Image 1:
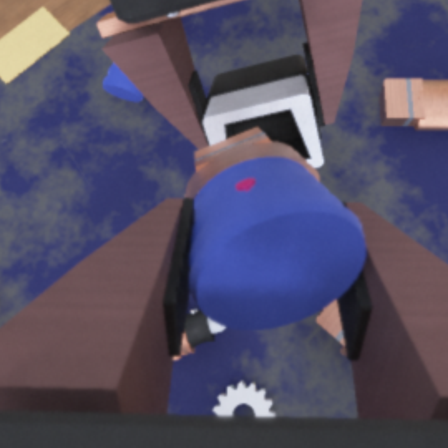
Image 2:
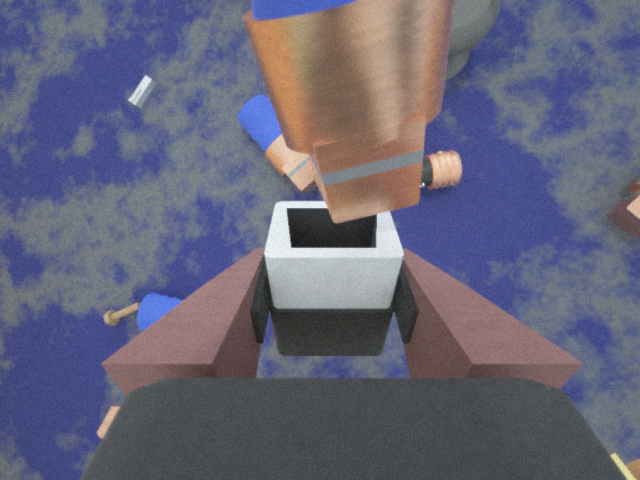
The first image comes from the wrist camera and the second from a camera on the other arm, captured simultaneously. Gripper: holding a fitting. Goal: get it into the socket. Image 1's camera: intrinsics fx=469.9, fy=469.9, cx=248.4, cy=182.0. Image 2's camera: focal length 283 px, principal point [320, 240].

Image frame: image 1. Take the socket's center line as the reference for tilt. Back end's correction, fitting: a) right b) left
b
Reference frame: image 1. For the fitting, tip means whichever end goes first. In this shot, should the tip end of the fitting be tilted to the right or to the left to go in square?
It should be tilted to the right.
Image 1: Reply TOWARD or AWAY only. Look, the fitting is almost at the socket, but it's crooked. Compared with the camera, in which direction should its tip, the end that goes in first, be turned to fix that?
TOWARD
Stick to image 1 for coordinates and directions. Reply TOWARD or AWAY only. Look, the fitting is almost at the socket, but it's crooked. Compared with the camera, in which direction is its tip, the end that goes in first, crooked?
AWAY
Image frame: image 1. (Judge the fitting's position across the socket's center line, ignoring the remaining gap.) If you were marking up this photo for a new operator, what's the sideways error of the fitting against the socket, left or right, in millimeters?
Left, 9.7 mm
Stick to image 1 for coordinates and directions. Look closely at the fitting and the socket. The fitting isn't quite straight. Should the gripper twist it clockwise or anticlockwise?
clockwise
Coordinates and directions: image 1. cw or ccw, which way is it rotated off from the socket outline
ccw
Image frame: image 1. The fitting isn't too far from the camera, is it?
Yes, it is.
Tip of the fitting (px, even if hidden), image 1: [236, 163]
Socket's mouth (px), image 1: [264, 142]
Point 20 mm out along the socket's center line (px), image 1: [263, 166]
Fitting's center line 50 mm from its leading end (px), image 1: [253, 203]
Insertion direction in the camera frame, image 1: [0.04, -0.48, 0.87]
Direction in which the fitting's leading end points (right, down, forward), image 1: [-0.11, -0.25, 0.96]
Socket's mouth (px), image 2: [332, 226]
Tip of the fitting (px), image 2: [368, 192]
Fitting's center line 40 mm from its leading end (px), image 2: [352, 40]
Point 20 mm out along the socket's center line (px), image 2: [334, 169]
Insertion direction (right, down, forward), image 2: [0.00, 0.77, 0.64]
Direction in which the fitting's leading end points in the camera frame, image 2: [0.21, 0.61, 0.77]
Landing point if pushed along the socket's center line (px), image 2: [363, 225]
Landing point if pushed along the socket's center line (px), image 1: [238, 149]
